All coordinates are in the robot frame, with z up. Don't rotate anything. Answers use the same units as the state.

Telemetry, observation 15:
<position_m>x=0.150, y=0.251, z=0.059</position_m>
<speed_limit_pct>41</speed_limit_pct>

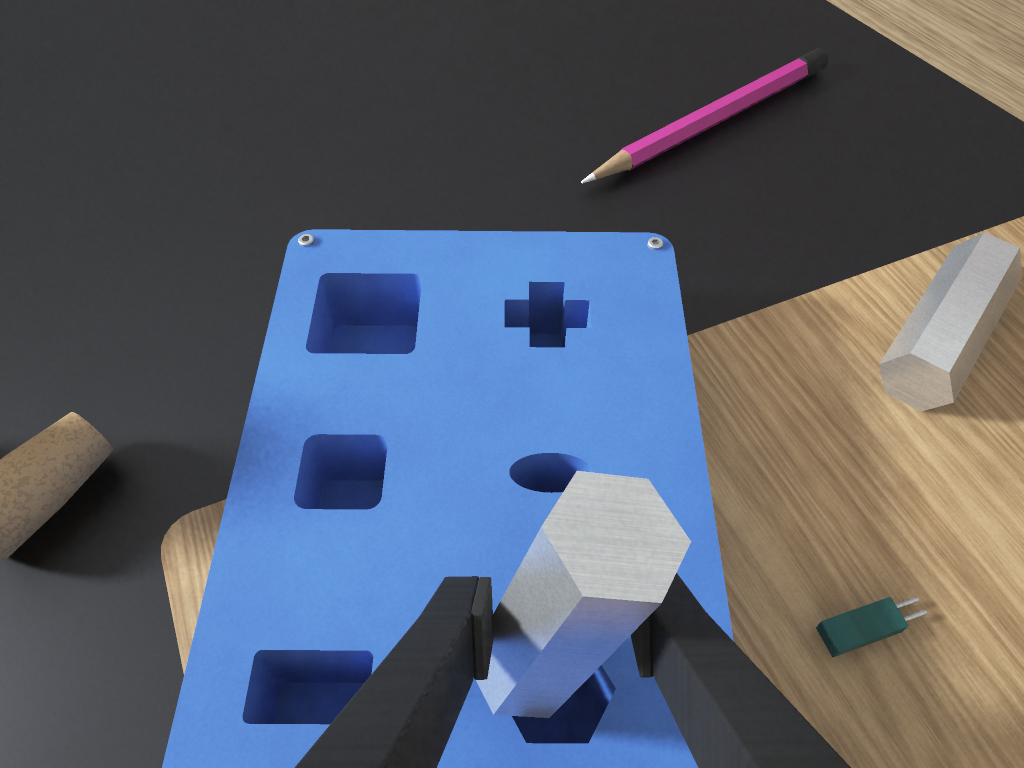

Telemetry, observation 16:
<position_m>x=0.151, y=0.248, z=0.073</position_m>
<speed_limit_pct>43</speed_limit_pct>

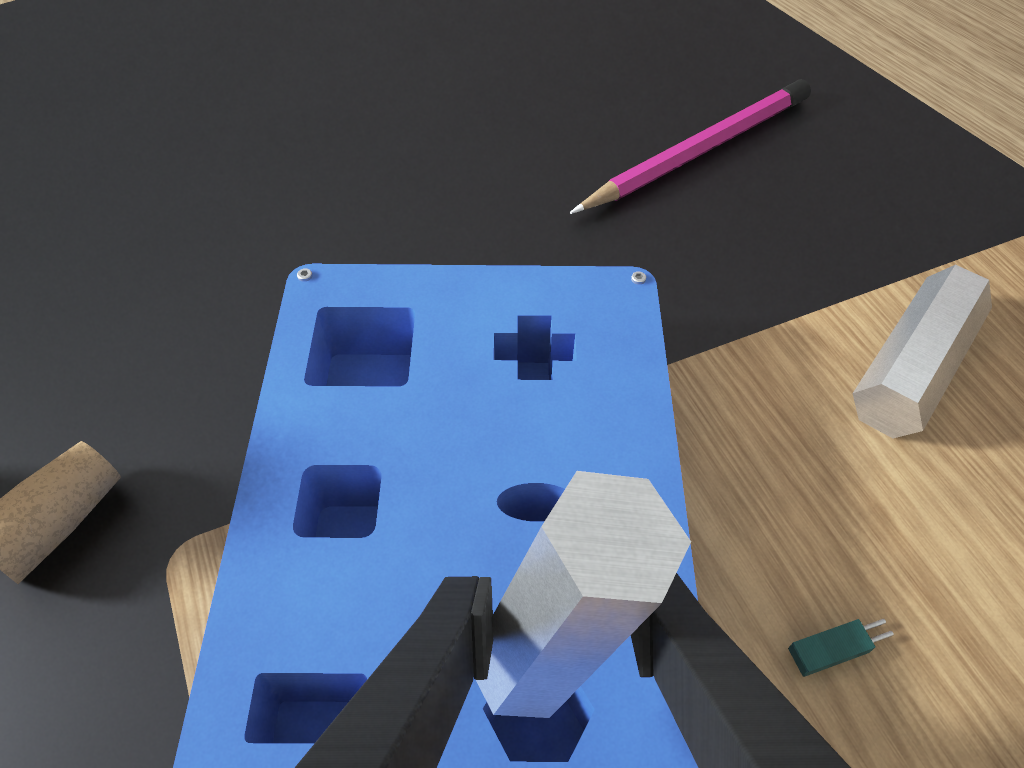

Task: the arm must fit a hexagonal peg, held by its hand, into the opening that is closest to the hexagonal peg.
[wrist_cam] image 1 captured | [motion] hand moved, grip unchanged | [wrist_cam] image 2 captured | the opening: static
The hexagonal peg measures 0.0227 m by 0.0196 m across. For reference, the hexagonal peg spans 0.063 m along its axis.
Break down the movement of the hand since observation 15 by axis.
x=0.001, y=-0.003, z=0.014

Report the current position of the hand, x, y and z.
x=0.151, y=0.248, z=0.073

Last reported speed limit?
43%
